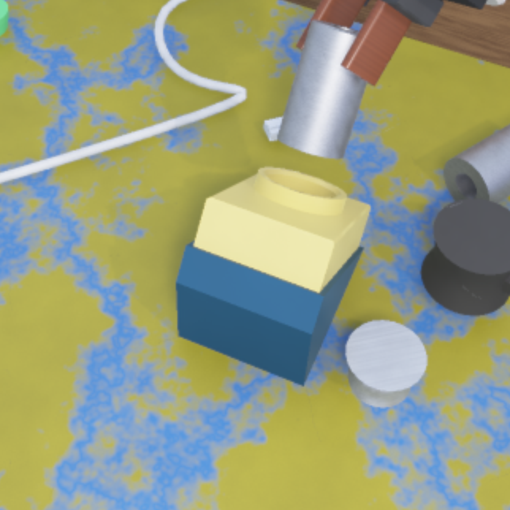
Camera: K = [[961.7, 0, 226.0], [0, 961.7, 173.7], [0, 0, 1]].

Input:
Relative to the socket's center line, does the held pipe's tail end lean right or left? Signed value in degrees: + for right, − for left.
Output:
0

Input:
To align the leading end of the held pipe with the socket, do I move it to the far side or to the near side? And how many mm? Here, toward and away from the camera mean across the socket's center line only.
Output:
Hard to tell from this view: somewhere between 1.0 mm to the near side and 15.0 mm to the far side. I'd look again from closer, or from another side.
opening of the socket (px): [302, 182]
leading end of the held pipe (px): [310, 146]
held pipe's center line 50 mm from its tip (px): [339, 52]
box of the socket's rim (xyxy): [267, 170, 337, 196]
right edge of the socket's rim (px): [337, 193]
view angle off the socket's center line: 78°
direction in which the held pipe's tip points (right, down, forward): [-0.27, 0.94, 0.23]
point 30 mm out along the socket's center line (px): [318, 128]
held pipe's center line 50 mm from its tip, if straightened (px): [338, 52]
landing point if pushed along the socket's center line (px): [298, 185]
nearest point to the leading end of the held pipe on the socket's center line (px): [313, 145]
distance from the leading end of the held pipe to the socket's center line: 7.4 mm
